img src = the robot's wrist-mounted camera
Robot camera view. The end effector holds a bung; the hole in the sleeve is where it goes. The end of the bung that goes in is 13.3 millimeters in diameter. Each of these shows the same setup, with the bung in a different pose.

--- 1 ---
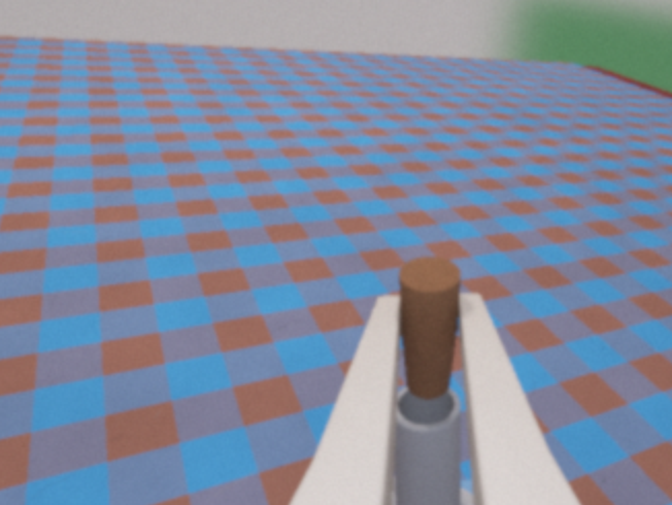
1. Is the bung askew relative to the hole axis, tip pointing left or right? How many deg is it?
left, 1.6°
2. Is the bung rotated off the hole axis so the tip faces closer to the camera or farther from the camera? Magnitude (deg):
farther, 3.6°
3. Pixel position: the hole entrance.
(426, 403)
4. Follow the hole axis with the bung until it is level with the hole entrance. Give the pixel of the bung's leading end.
(428, 390)

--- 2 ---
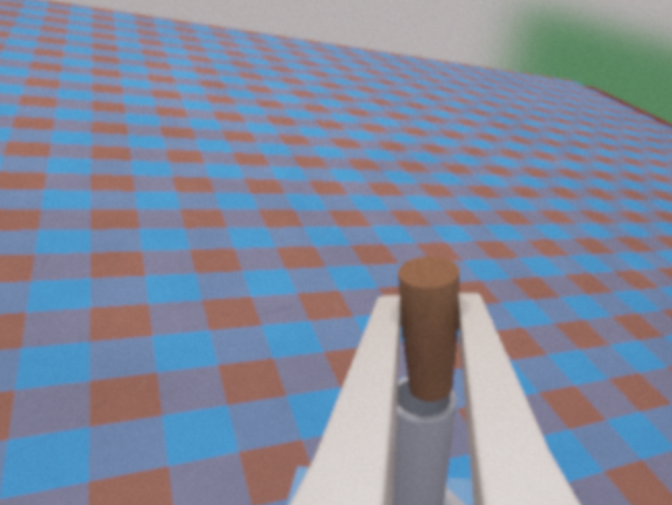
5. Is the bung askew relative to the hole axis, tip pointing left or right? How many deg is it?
right, 5.8°
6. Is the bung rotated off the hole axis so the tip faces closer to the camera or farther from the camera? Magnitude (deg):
farther, 0.7°
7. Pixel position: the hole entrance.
(423, 396)
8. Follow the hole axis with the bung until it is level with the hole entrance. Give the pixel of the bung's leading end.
(430, 394)

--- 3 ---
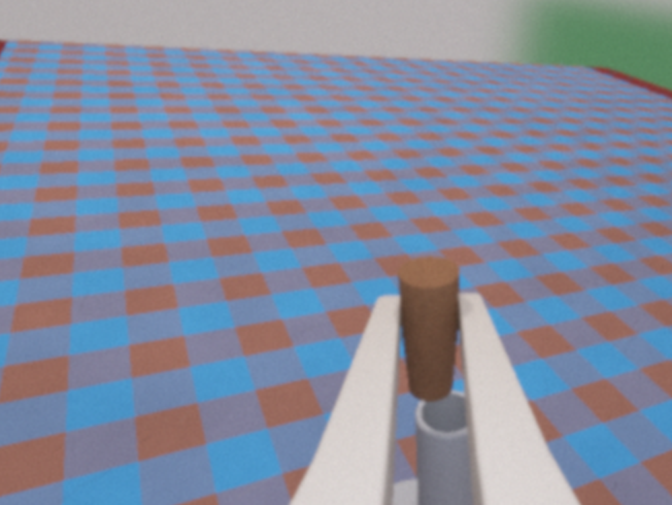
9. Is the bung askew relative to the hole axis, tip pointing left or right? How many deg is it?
0.0°
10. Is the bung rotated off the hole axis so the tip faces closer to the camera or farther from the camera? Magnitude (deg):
0.0°
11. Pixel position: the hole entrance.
(447, 412)
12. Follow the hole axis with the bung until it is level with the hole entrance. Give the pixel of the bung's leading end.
(431, 419)

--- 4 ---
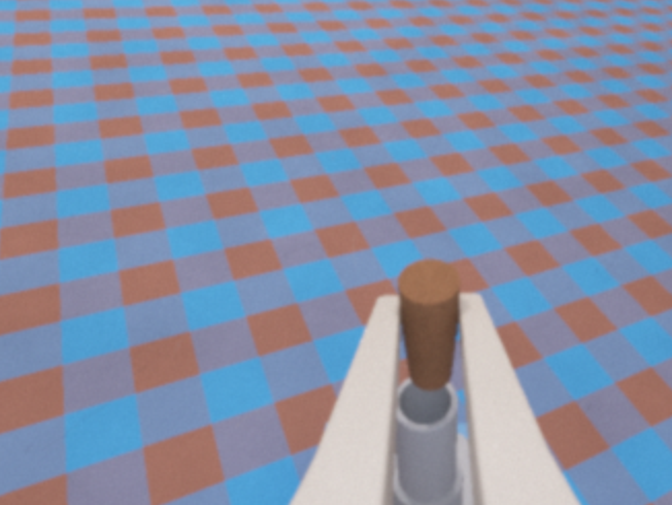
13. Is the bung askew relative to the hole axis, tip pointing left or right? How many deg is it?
0.0°
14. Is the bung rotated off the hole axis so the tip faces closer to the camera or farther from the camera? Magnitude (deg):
0.0°
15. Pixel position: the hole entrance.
(425, 400)
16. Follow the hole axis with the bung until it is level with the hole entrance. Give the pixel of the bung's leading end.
(431, 392)

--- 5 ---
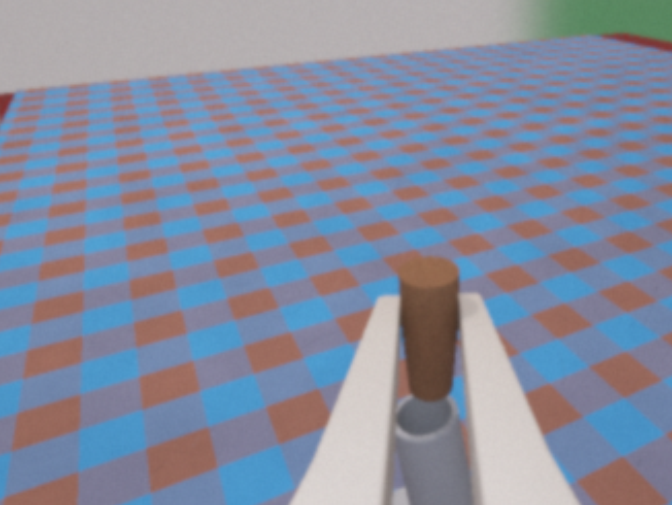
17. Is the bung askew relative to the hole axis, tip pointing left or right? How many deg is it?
left, 8.3°
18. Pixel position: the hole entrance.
(424, 413)
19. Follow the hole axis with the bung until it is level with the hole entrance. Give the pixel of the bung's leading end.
(434, 402)

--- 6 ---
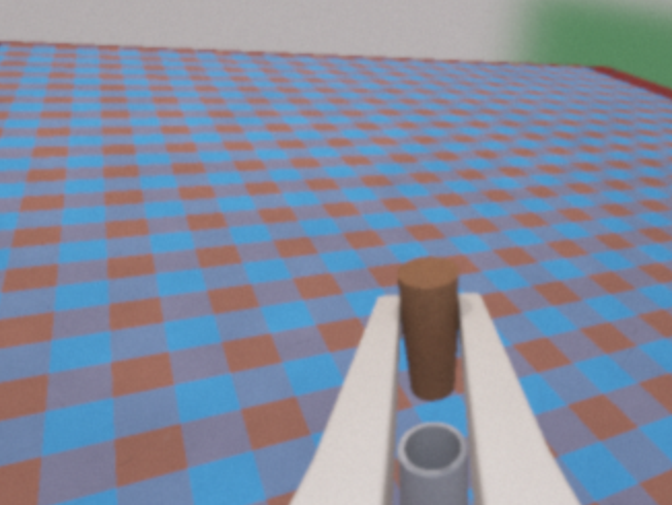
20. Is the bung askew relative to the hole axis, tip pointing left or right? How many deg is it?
right, 0.9°
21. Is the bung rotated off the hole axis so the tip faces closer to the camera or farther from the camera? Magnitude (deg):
farther, 0.4°
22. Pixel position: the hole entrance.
(432, 446)
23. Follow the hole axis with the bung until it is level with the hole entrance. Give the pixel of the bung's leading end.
(433, 423)

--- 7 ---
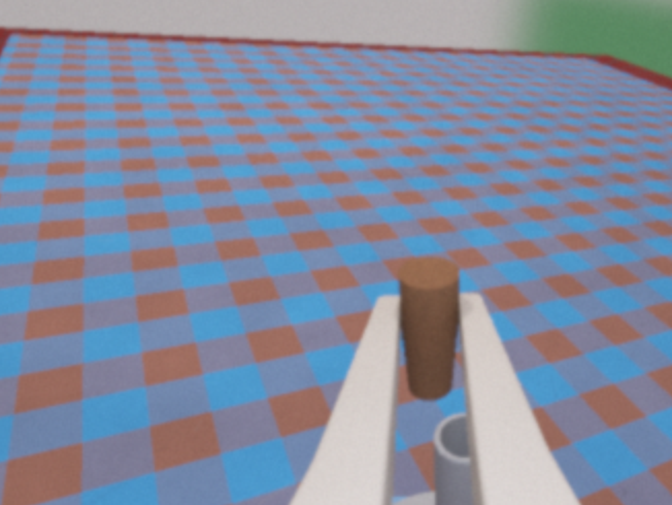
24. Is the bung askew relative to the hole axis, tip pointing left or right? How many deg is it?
left, 0.4°
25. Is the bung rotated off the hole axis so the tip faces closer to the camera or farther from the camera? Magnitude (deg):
closer, 0.1°
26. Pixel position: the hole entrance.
(466, 436)
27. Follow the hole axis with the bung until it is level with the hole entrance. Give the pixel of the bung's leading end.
(431, 440)

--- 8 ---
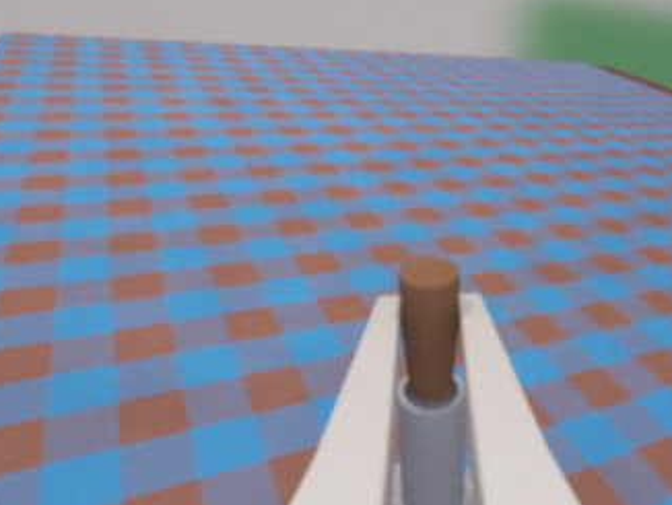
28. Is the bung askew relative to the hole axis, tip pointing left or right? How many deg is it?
0.0°
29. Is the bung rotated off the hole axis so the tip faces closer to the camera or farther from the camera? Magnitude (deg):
0.0°
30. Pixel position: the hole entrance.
(431, 388)
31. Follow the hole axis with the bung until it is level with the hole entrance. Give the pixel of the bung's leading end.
(431, 388)
